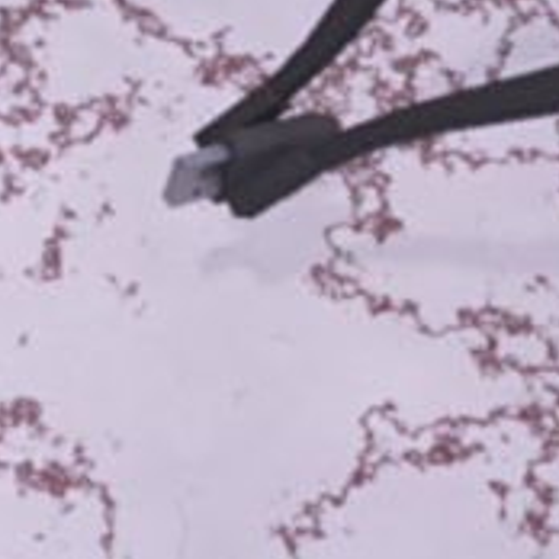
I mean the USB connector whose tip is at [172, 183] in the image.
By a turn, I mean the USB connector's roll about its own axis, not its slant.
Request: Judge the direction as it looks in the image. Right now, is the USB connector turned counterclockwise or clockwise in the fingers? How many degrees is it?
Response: counterclockwise, 16 deg
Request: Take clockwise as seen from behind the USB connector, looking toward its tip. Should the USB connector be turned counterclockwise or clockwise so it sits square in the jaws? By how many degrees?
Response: counterclockwise, 16 deg
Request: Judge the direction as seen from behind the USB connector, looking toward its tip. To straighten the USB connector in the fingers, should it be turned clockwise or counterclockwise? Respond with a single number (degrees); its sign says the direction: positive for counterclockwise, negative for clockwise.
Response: 16
